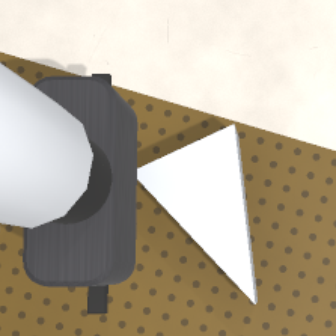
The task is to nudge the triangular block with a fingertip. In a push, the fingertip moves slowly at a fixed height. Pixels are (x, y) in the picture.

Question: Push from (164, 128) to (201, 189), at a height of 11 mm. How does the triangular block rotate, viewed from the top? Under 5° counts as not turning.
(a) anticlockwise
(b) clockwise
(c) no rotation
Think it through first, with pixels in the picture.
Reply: In the picture, it goes mostly down.
The center of mass is at (210, 202).
The push's line passes through the center of mass.
Pushing down, through the center of mass, slides it with almost no turn.
Answer: c
